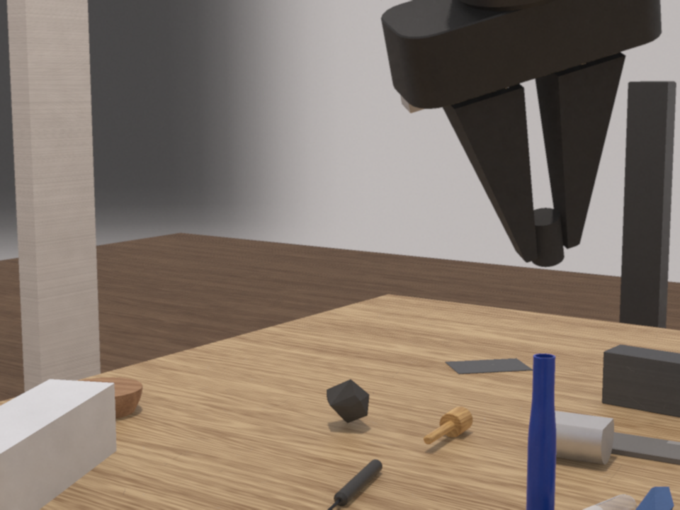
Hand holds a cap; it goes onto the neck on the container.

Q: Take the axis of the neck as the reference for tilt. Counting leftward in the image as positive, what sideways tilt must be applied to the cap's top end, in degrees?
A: -6°

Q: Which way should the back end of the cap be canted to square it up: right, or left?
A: It should be canted right.

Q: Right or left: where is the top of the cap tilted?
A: left

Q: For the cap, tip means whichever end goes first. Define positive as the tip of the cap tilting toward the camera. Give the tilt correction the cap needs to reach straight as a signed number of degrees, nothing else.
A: 25

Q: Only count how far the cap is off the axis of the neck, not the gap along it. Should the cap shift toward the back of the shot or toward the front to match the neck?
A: Toward the back
